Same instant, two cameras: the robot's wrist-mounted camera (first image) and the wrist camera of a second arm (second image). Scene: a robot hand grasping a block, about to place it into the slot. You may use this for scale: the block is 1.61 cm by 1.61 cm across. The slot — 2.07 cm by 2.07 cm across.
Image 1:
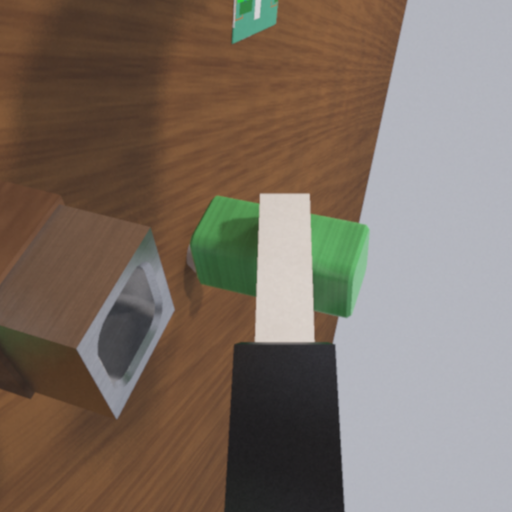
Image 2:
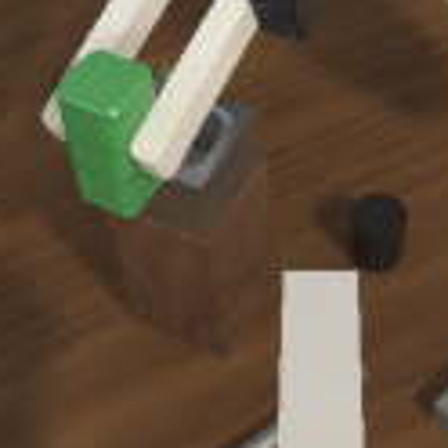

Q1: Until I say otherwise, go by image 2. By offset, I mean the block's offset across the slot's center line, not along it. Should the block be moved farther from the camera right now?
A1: Yes
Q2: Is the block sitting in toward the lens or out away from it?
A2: in
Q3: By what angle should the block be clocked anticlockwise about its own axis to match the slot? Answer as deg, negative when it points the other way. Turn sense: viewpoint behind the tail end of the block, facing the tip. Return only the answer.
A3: 1.2
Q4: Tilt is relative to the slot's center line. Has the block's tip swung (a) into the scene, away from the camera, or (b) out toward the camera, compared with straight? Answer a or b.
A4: a
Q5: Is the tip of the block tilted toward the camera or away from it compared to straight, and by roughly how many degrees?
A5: Away from the camera, 1.9°
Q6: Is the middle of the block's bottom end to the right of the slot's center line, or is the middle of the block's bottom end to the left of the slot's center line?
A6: left
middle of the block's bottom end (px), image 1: (206, 239)
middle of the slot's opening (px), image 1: (133, 326)
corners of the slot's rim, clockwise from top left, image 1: (145, 257), (163, 314), (121, 392), (95, 341)
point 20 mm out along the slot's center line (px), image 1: (222, 352)
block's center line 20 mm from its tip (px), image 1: (291, 257)
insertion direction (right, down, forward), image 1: [-0.94, -0.25, 0.23]
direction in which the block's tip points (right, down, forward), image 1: [-0.94, -0.22, 0.25]
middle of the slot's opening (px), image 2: (178, 129)
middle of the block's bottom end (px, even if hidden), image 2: (123, 185)
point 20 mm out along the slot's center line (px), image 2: (169, 72)
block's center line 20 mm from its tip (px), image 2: (112, 128)
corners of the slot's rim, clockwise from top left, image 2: (164, 92), (234, 115), (192, 170), (121, 144)
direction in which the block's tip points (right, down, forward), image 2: [-0.03, 0.44, 0.90]
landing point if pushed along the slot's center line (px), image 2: (126, 201)
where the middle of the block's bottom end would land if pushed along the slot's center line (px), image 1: (183, 233)
